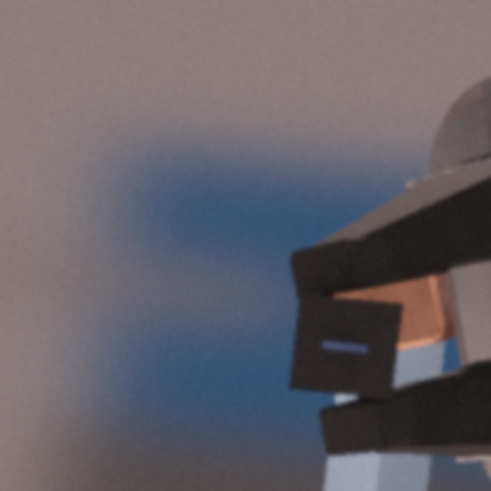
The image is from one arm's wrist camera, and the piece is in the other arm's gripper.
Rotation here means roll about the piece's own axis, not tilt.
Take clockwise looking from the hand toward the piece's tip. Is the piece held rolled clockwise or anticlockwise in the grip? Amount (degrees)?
anticlockwise, 17 deg
